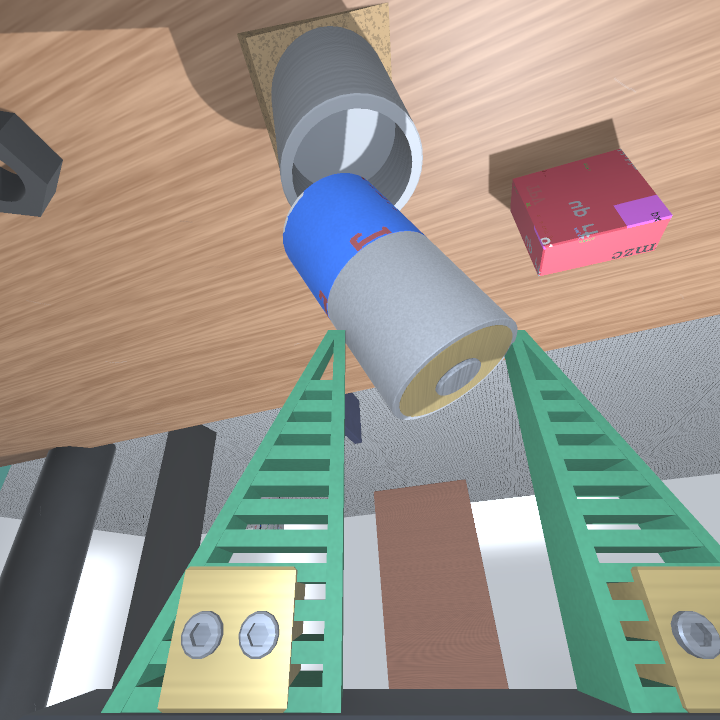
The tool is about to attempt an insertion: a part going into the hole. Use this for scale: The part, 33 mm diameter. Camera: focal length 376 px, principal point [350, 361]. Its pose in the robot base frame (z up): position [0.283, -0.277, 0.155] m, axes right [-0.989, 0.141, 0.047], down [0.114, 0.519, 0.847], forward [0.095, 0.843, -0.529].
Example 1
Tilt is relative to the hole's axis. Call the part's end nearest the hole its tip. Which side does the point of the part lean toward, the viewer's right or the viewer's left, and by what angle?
The viewer's left, 19°

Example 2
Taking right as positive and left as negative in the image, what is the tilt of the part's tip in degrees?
-19°

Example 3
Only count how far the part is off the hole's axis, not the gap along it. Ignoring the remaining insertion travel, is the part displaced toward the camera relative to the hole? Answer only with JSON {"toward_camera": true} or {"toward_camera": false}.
{"toward_camera": false}

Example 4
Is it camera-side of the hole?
No.

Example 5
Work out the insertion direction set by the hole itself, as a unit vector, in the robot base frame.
[0.12, 0.00, -0.99]

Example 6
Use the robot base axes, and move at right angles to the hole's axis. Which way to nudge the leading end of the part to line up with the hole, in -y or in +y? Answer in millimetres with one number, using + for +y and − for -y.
-9.7

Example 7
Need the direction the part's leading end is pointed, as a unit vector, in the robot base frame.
[0.43, -0.01, -0.90]

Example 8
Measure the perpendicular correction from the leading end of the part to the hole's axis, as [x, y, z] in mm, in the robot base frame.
[-8.9, -9.7, -1.1]

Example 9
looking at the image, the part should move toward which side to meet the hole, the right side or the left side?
the right side

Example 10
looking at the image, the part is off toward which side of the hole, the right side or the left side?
the left side

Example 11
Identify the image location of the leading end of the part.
[333, 227]

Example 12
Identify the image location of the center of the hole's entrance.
[352, 175]

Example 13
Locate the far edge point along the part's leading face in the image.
[344, 265]

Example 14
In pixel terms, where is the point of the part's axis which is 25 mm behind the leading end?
[374, 277]

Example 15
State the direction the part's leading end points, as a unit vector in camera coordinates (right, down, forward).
[-0.47, -0.72, 0.51]

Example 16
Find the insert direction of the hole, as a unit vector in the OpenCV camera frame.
[-0.17, -0.83, 0.54]

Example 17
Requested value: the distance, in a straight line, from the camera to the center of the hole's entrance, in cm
12.3 cm

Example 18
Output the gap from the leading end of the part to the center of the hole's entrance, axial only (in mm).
8.2

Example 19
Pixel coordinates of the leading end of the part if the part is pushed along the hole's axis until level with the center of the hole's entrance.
[329, 210]

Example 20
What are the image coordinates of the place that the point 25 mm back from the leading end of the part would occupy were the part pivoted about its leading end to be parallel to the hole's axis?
[346, 286]
